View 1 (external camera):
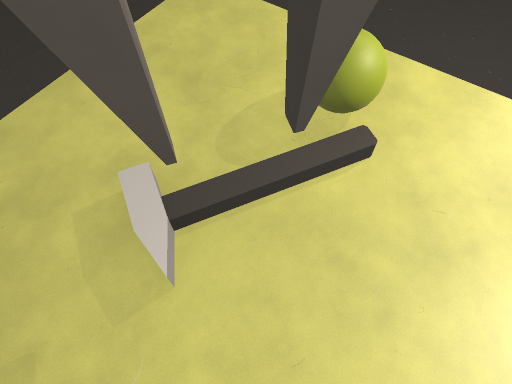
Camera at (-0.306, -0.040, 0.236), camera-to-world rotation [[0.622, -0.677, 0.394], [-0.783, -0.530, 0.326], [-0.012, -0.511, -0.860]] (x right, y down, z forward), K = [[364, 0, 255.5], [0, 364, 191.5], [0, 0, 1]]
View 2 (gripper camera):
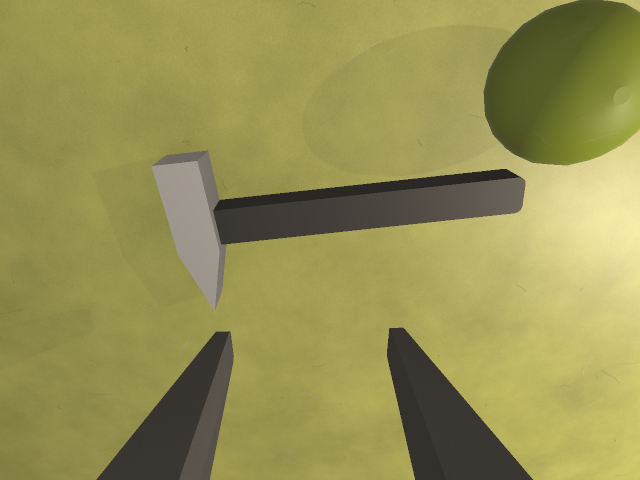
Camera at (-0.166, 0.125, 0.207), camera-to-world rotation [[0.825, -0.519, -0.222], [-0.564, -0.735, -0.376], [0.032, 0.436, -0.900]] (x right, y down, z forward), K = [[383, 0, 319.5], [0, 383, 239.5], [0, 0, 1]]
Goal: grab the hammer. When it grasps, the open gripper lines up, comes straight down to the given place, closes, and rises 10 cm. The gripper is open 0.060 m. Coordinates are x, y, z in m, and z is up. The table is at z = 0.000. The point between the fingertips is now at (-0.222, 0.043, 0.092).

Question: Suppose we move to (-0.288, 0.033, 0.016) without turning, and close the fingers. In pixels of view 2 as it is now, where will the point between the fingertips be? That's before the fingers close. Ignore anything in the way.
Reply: (229, 319)

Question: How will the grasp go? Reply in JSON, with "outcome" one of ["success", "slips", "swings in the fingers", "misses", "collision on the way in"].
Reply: {"outcome": "misses"}

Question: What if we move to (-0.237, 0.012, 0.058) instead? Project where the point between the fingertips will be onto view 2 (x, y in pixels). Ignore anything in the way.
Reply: (321, 349)

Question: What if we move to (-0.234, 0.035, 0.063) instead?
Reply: (298, 323)

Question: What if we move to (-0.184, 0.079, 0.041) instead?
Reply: (333, 175)

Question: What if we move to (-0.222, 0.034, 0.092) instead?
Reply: (323, 356)
